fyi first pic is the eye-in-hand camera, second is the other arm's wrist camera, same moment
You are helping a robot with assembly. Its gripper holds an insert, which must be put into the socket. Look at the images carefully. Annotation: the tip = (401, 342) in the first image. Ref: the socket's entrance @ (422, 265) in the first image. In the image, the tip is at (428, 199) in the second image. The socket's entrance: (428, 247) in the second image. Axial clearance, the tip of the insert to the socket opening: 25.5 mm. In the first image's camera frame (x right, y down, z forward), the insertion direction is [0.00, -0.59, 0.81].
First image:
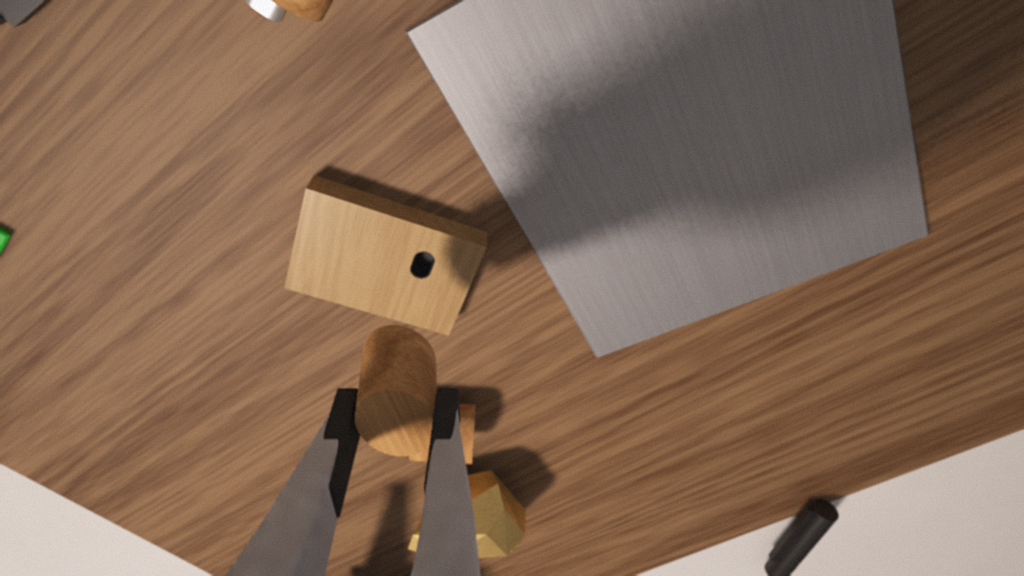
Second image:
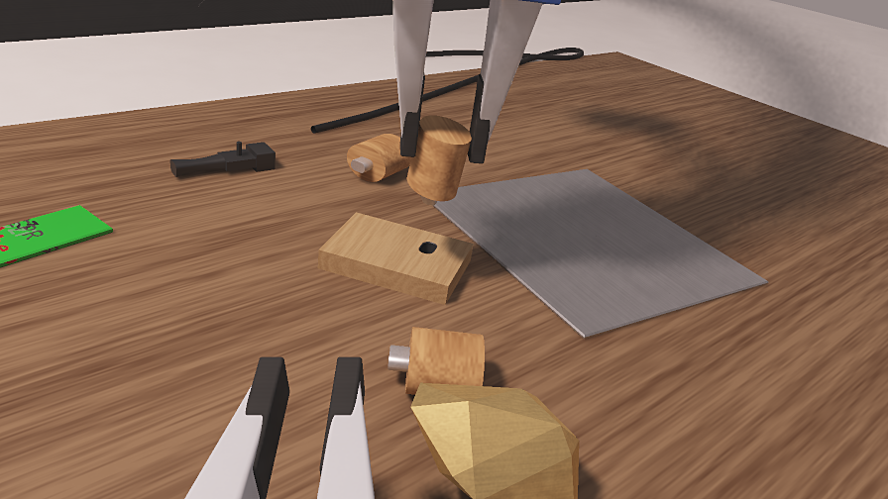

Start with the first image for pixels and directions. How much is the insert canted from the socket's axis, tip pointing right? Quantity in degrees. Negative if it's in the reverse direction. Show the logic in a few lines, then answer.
Tip at (401, 342)
20 mm back along its center line: (397, 397)
If it were straight, that would be at (389, 395)
The difference has a component of 8.3 px right
At about 4.1 px/mm, that's 8.3 / 4.1 = 2.0 mm
Its back end leans asin(2.0 / 20) = 6° that way, so its tip points left
=> -6
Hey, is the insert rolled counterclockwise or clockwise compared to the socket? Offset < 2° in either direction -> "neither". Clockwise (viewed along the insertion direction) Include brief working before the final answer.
Across its tip, its midline runs from (392, 344) to (410, 340)
Matched to the socket, that would run from (391, 340) to (410, 344)
So it's rolled about 33° counterclockwise
=> counterclockwise
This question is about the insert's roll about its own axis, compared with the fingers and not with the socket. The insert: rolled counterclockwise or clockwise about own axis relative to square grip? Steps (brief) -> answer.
Across its tip, its midline runs from (392, 344) to (410, 340)
Square in the fingers, that would run from (391, 343) to (410, 342)
So it's rolled about 12° counterclockwise
=> counterclockwise
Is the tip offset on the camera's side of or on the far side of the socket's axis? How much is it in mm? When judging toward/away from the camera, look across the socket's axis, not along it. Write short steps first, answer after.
The first image: tip at (401, 342), socket at (422, 265)
The second image: tip at (428, 199), socket at (428, 247)
Let g be the gap along the axis, d the offset away from the first image's camera, and s the offset to the right in the first image
s ≈ -1.3 mm
In the first image it looks 21.8 mm out along the axis: 0.57 g + 0.82 d = 21.8
In the second image it looks 17.9 mm out along the axis: 0.87 g - 0.49 d - 0.07 s = 17.9
Solving: g = 25.5 mm, d = 8.9 mm
=> 8.9 mm to the far side
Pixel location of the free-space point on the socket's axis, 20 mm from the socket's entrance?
(413, 306)
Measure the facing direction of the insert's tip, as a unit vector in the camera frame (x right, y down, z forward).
[-0.10, -0.61, 0.79]
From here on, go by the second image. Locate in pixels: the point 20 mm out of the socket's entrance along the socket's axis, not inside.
(434, 203)
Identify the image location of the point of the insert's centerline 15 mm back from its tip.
(437, 163)
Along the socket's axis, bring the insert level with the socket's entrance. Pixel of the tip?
(420, 257)
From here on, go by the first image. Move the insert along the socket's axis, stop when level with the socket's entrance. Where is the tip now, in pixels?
(413, 287)
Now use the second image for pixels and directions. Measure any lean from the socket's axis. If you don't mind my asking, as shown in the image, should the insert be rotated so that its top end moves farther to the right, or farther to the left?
Its top end should move 6° farther to the left.
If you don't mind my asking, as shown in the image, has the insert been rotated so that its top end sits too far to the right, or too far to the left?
Its top end sits 6° too far to the right.
